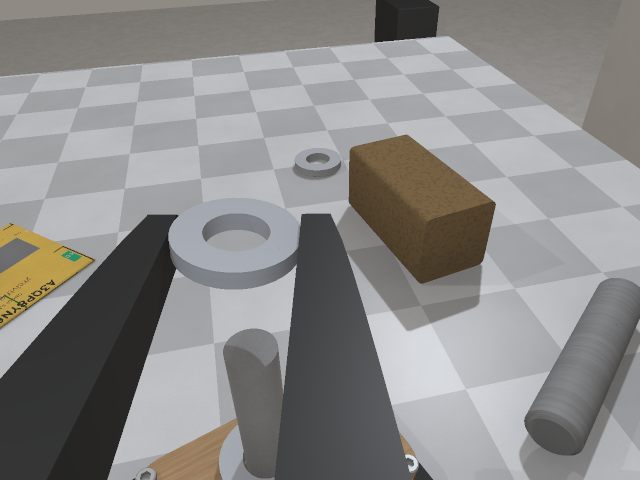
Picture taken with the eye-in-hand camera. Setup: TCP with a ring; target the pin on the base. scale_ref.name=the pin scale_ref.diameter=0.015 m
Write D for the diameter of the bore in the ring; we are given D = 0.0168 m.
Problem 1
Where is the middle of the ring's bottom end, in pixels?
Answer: (237, 248)

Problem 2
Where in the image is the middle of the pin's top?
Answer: (250, 348)

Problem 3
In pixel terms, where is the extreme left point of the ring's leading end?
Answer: (170, 253)

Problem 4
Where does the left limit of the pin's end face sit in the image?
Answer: (223, 354)

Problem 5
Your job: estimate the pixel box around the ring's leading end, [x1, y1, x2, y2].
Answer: [170, 214, 300, 290]

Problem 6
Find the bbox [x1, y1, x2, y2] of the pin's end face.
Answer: [223, 328, 277, 371]

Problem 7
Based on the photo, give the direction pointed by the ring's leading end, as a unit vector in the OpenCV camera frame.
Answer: [-0.08, 0.81, 0.58]

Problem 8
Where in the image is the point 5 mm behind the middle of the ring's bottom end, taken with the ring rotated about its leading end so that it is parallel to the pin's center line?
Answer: (234, 232)

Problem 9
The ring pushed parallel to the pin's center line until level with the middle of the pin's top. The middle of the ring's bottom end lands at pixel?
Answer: (248, 323)

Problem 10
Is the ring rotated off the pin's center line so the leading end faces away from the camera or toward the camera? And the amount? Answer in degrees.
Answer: toward, 1.2 degrees

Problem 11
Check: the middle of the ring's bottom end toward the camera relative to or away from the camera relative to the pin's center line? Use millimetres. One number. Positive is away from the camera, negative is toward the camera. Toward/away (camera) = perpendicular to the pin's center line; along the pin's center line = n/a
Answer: 9.6

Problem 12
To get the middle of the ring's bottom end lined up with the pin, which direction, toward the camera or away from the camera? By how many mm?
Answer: toward, 9.6 mm

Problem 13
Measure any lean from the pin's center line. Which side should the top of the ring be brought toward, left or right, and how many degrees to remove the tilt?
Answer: Left, 5.9°

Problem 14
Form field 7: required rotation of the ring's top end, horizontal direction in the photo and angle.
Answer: Left, 5.9°
